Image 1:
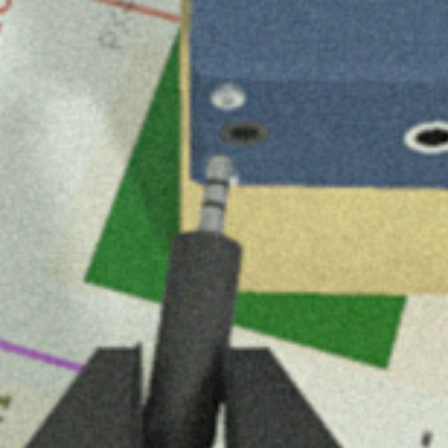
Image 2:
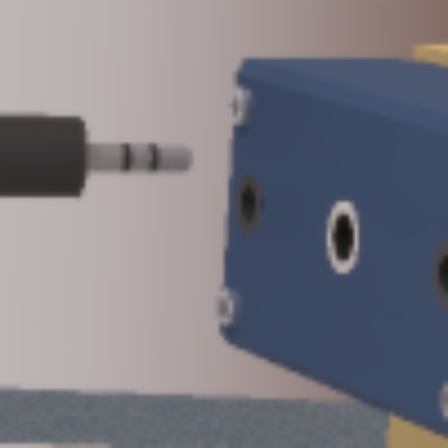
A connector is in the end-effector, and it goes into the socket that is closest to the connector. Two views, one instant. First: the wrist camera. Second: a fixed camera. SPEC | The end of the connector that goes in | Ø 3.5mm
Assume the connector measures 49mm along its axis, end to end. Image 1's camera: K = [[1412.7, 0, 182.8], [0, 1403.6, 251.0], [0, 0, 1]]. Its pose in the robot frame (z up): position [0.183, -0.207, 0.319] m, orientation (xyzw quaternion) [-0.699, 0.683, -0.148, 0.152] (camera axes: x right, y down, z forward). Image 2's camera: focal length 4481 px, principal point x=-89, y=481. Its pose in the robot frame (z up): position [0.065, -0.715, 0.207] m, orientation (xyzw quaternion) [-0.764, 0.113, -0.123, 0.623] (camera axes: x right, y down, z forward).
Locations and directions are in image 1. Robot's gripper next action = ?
Tilt the connector's tail end 7° right, pivoting on its tip. Move the connector 3.3 mm right and 5.1 mm away from the camera. Then push it straight in.
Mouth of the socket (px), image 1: x=244, y=133
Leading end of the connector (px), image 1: x=221, y=158
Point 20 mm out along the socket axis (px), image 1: x=243, y=256
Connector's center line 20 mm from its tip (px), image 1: x=201, y=285
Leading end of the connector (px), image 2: x=188, y=159
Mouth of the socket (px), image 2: x=248, y=203
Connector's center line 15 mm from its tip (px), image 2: x=70, y=157
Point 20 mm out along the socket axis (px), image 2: x=97, y=203
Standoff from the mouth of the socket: 6.9 mm
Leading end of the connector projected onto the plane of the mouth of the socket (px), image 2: x=240, y=159
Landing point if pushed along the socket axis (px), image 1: x=221, y=116
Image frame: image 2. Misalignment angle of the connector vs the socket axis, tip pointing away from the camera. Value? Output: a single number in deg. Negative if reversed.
-7
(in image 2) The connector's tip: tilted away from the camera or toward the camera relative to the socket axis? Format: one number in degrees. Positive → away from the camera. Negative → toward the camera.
-7
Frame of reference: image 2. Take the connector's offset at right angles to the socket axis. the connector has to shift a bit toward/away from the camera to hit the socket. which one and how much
toward, 2.7 mm
